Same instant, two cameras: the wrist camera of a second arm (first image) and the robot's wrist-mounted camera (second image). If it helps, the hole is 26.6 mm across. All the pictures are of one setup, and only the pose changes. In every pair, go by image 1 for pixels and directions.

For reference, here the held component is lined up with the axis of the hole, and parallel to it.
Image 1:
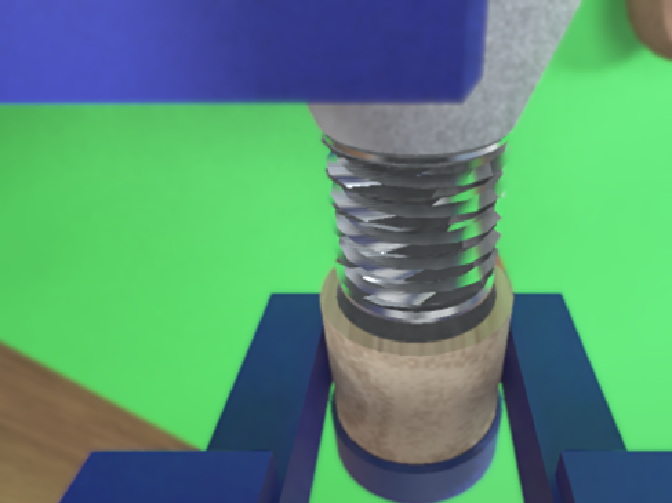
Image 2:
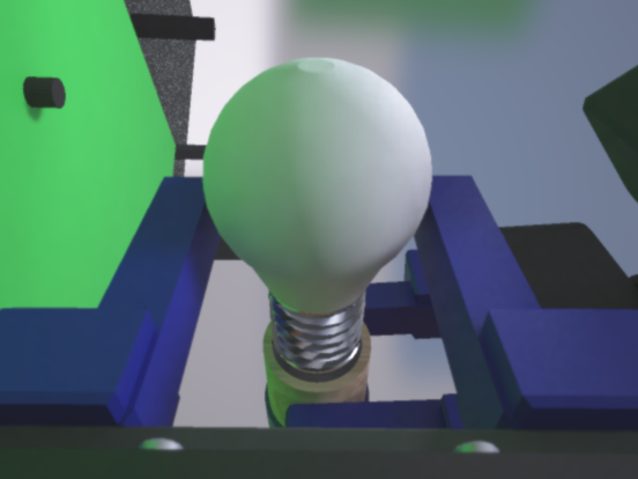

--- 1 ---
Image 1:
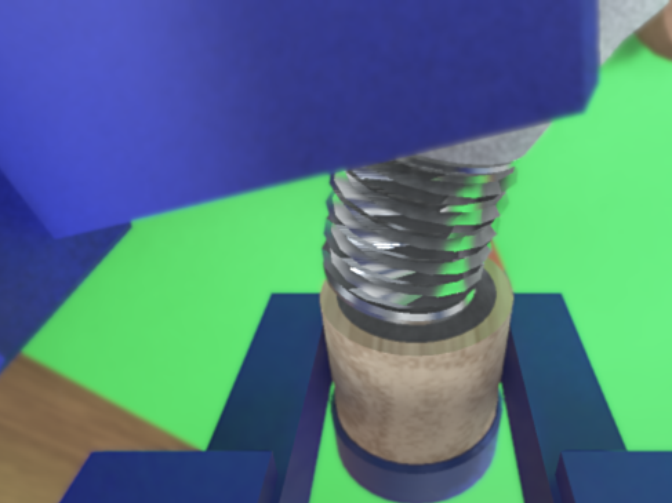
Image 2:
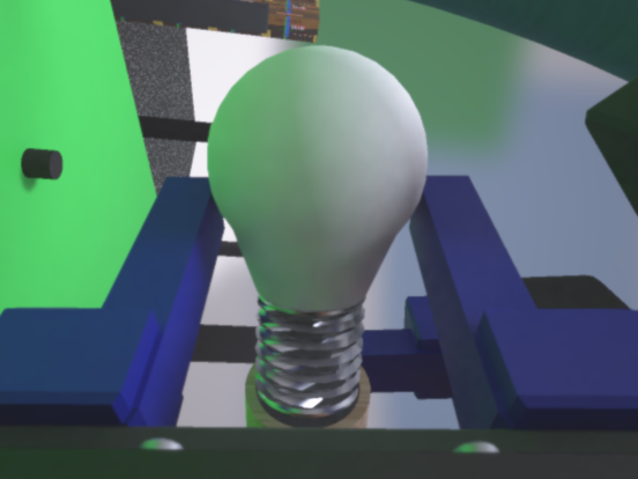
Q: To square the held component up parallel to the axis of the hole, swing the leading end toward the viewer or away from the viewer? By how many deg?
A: 0 degrees
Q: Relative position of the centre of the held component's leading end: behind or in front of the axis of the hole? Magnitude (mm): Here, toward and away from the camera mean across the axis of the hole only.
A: 0 mm
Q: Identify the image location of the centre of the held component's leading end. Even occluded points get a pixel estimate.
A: (398, 275)
